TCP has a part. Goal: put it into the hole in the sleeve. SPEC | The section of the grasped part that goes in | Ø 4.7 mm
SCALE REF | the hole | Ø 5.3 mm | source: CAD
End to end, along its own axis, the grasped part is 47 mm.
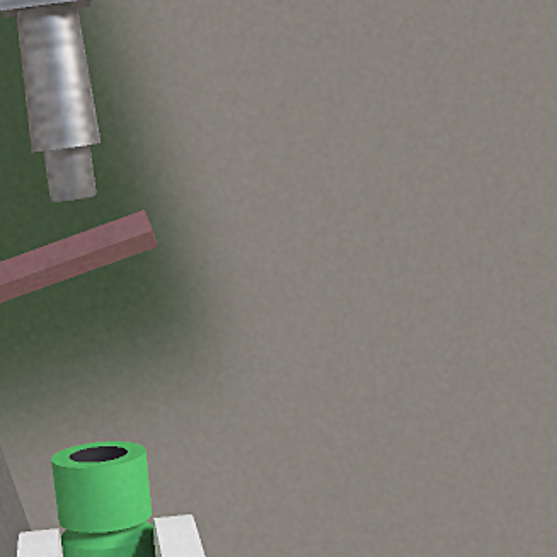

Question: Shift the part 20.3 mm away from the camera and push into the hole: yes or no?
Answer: No. That move goes the wrong way. Swing the part's tail end 2.2° right, pivoting on its tip. Move the part 20.3 mm towards the camera. Then slide it straight in.
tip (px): [73, 198]
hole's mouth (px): [98, 454]
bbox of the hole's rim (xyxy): [69, 446, 127, 462]
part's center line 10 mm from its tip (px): [58, 94]
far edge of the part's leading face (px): [73, 197]
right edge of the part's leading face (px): [96, 195]
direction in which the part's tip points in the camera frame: [0.13, 0.94, 0.31]
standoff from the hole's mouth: 21.2 mm
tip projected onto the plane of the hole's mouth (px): [95, 403]
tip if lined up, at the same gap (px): [72, 213]
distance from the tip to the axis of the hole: 20.3 mm
